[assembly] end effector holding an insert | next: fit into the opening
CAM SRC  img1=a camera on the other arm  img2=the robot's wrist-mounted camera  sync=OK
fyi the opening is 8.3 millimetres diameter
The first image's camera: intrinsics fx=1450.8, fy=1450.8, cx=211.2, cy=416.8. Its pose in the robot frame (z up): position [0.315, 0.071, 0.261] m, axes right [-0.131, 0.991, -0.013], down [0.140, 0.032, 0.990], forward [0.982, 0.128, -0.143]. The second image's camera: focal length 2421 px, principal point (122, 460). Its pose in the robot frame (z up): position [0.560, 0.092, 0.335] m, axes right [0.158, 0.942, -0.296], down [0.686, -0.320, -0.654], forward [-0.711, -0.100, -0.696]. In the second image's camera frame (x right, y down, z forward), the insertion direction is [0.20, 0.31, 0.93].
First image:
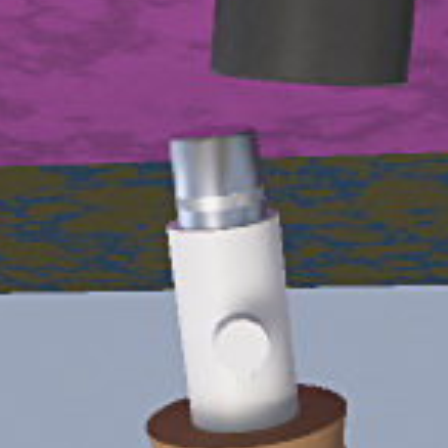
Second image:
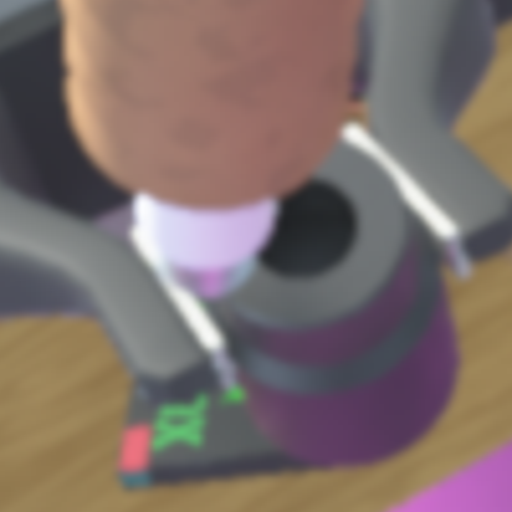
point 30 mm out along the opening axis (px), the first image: (278, 438)
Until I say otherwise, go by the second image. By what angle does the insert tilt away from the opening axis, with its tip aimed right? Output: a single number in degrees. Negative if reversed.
-11
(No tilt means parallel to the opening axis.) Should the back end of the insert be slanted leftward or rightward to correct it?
It should be slanted leftward.
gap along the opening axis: 4.6 mm
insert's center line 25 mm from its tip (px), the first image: (246, 421)
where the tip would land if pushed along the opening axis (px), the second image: (215, 278)
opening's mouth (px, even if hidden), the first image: (308, 79)
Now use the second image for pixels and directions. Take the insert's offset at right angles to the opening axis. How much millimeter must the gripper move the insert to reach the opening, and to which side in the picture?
7.3 mm to the right
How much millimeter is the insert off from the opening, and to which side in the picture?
7.3 mm to the left
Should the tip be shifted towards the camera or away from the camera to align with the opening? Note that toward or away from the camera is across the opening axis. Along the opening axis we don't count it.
away
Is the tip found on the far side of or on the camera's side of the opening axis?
camera's side
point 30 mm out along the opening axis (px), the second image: (237, 34)
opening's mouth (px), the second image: (302, 228)
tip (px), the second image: (204, 253)
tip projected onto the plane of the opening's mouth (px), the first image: (216, 73)
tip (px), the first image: (212, 131)
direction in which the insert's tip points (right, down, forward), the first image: [-0.12, -0.94, -0.31]
